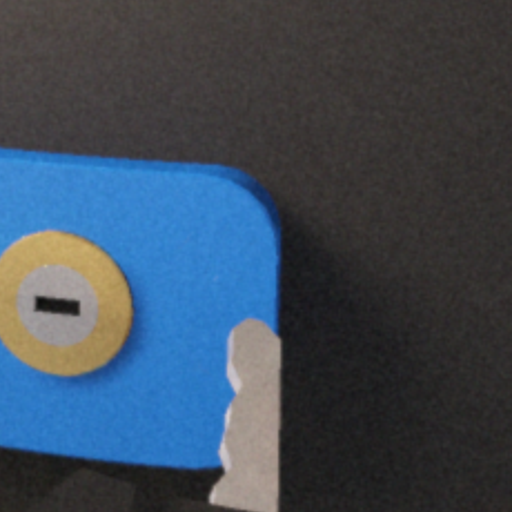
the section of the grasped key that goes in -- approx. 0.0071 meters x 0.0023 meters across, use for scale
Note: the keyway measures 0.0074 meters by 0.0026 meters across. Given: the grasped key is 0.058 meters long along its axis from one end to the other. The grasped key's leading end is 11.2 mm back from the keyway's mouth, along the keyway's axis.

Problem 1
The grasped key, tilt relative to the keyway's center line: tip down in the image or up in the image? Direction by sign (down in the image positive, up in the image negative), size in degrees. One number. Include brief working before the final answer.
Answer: Tip at (253,325)
30 mm back along its center line: (243,500)
If it were straight, that would be at (244,389)
The difference has a component of 123.5 px down in the image
At about 8.36 px/mm, that's 123.5 / 8.36 = 14.8 mm
Its tail end leans asin(14.8 / 30) = 30° that way, so its tip points up in the image
Answer: -30
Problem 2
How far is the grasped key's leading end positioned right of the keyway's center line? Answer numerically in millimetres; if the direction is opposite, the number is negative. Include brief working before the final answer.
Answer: Tip at (253,325), keyway at (57,305)
Gap along the axis ≈ 11.2 mm
Pushed straight in, it lands at (255,308)
Its miss has a component of 199.8 px right
Scale that way ≈ 6.59 px/mm
Offset = 199.8 / 6.59 = 30.3 mm
Answer: +30.3
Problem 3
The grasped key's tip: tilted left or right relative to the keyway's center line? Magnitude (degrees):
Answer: 1° right
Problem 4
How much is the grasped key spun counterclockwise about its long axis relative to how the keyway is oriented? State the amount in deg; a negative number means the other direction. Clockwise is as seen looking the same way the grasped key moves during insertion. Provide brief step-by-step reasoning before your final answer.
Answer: Across its tip, its midline runs from (245,323) to (260,327)
Matched to the keyway, that would run from (245,324) to (261,325)
So it's rolled about 15° clockwise
Answer: -15
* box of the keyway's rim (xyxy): [34, 295, 80, 316]
